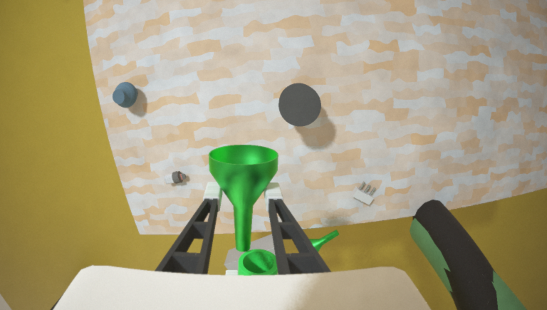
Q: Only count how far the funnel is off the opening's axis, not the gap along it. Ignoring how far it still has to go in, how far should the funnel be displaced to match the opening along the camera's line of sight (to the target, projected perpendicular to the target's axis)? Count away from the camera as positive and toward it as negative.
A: -12.7 mm
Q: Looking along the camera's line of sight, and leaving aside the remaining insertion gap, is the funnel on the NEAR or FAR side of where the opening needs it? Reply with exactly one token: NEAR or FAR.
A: FAR
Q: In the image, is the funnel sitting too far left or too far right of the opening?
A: Left
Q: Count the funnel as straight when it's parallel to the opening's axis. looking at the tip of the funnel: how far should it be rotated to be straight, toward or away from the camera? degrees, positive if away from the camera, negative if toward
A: +4.8°
